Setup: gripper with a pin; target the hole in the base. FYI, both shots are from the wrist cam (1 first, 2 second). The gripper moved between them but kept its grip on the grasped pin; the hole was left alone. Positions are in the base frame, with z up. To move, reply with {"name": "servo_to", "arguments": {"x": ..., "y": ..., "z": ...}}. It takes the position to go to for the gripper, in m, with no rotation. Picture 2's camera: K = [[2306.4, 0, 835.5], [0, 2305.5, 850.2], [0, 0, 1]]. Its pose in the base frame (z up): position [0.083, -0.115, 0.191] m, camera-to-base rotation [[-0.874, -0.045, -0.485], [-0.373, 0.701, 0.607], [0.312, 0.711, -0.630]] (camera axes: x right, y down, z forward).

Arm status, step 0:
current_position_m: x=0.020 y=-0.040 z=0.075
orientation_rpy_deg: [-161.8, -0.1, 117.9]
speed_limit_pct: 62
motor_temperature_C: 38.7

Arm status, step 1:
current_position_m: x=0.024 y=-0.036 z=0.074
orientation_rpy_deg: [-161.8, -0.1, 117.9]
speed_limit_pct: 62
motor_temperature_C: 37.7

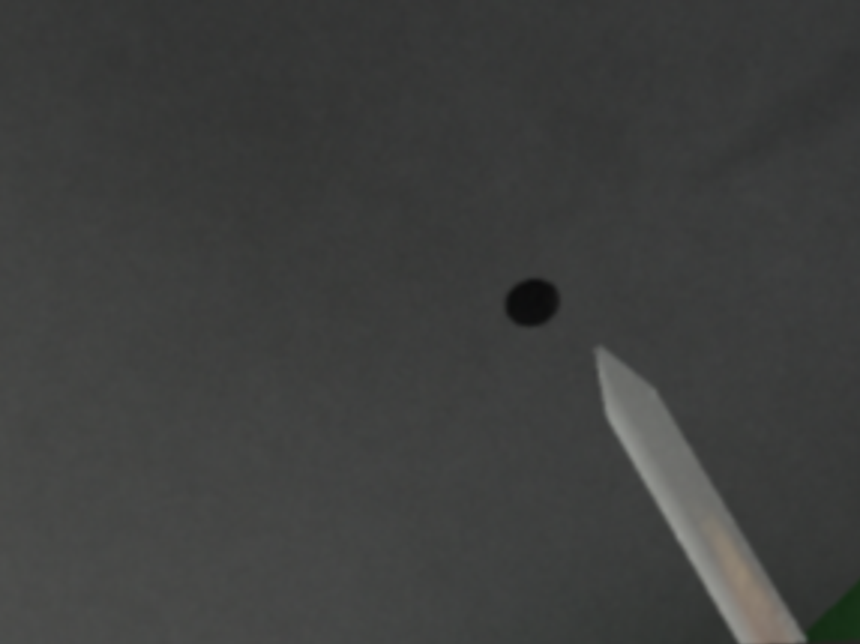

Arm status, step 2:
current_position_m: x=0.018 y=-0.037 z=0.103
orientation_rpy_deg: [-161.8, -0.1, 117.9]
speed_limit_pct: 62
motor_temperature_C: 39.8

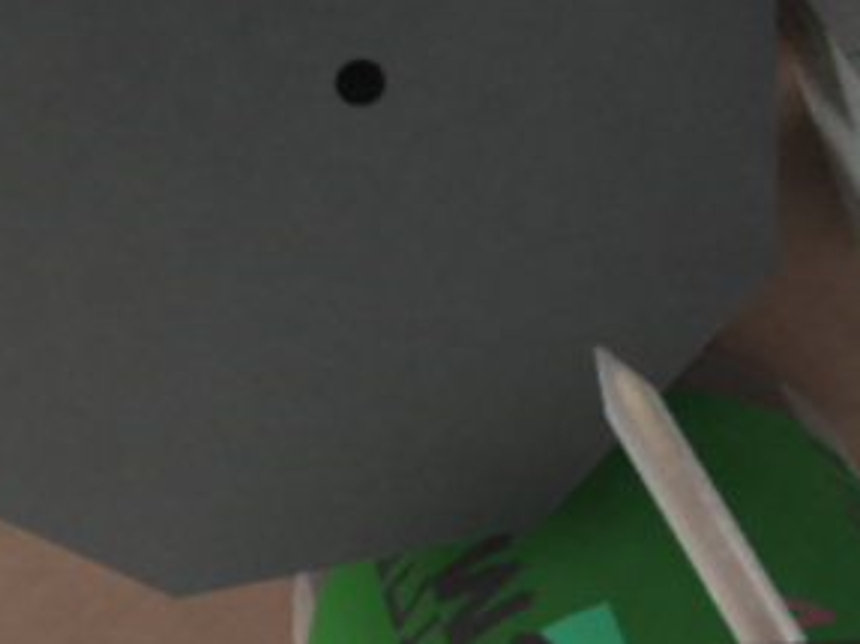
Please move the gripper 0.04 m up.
{"name": "servo_to", "arguments": {"x": 0.018, "y": -0.037, "z": 0.143}}
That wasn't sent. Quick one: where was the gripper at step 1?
x=0.024 y=-0.036 z=0.074
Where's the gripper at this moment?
x=0.018 y=-0.037 z=0.103
